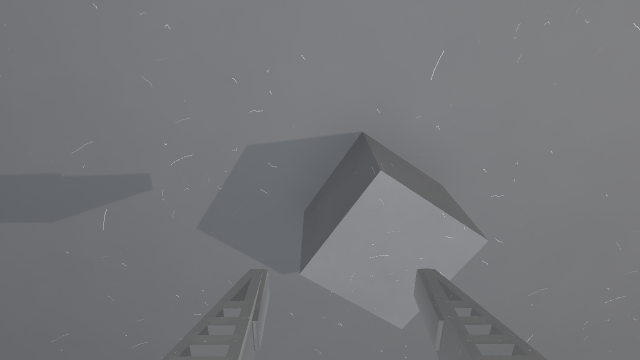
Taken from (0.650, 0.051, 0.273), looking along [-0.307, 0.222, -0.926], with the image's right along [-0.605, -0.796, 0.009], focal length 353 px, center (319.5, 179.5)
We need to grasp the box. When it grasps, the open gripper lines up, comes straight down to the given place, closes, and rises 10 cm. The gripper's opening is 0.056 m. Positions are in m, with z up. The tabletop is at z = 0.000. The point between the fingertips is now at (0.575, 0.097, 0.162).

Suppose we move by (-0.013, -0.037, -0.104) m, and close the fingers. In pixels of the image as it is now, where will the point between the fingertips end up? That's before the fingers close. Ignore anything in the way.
(389, 162)

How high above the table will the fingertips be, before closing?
0.058 m

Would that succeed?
No.
